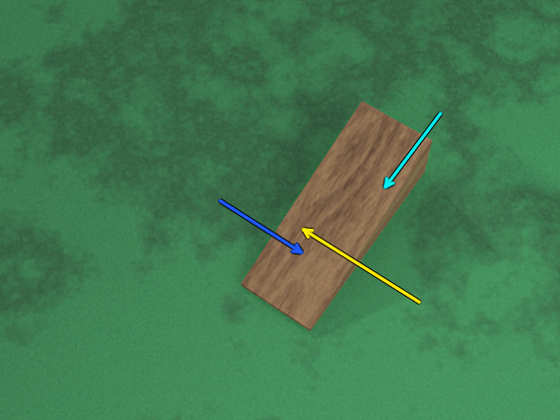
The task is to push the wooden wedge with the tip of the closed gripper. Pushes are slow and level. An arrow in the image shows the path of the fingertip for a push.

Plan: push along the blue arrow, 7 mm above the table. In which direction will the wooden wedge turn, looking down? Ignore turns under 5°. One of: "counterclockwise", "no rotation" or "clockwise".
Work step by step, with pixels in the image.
The push goes from (220, 200) to (301, 252).
In the image, it goes mostly right.
The center of mass is at (353, 195). Projected to the push's height, it's at (352, 199).
The push's line passes below the center of mass.
Pushing right, below the center of mass, turns it counterclockwise.
Answer: counterclockwise
